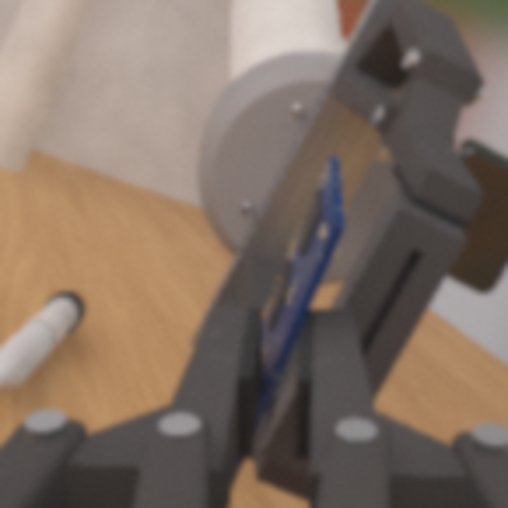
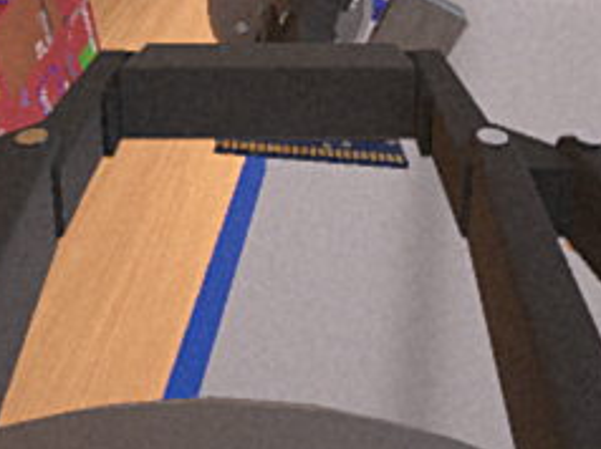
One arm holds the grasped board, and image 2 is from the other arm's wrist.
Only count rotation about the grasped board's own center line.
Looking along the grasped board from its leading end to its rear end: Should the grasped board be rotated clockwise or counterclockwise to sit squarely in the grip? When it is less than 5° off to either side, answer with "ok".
Clockwise
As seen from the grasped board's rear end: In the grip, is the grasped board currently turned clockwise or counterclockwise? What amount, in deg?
Clockwise, 21°
